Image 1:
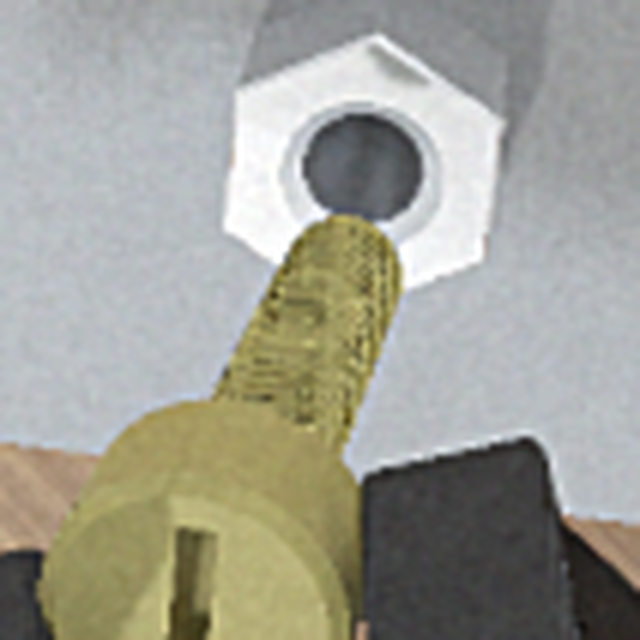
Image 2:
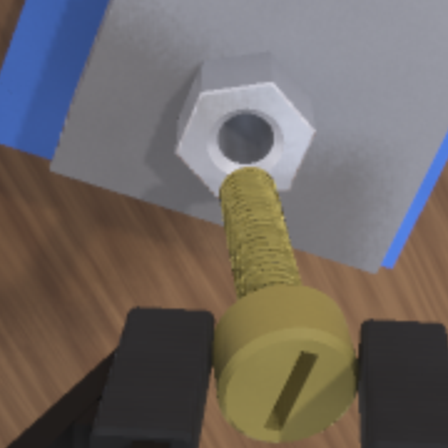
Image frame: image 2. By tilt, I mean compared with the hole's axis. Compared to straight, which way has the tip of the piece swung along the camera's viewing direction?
Toward the camera
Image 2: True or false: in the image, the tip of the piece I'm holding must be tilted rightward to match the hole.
True
